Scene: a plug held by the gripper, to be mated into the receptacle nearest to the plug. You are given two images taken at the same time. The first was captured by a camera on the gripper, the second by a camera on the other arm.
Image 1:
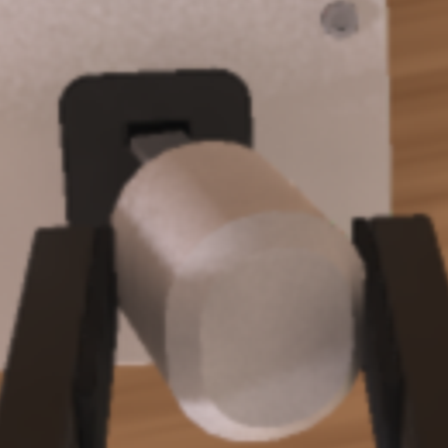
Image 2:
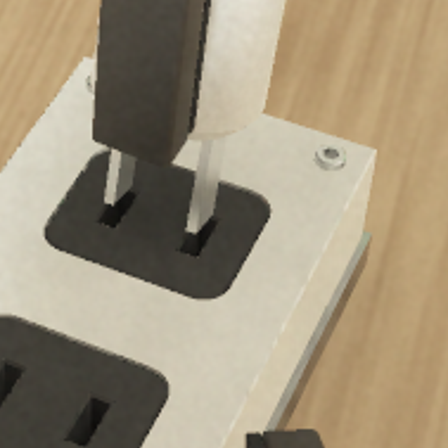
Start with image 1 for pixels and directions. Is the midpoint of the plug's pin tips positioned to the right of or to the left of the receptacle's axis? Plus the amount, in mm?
left, 0.1 mm
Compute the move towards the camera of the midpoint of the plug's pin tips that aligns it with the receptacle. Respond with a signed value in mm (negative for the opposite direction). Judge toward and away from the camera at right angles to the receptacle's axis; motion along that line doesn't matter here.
0.0
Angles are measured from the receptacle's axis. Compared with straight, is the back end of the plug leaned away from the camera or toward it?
Toward the camera
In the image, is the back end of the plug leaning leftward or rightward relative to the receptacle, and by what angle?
Rightward, 16.3°
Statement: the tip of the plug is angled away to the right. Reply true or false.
false
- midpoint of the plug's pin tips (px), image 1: x=158, y=190
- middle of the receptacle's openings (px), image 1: x=159, y=184
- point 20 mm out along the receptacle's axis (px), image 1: x=154, y=249
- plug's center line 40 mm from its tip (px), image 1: x=263, y=321
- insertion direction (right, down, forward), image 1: [-0.01, -0.24, 0.97]
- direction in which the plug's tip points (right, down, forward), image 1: [-0.29, -0.21, 0.93]
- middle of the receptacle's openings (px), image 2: x=157, y=220
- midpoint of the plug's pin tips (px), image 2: x=158, y=210
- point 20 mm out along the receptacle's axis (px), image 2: x=162, y=117
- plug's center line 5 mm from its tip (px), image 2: x=163, y=180
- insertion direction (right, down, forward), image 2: [0.01, 0.69, 0.73]
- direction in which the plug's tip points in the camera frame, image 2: [-0.11, 0.85, 0.52]
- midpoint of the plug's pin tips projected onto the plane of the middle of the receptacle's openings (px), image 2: x=157, y=220
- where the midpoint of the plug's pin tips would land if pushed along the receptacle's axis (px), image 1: x=158, y=184
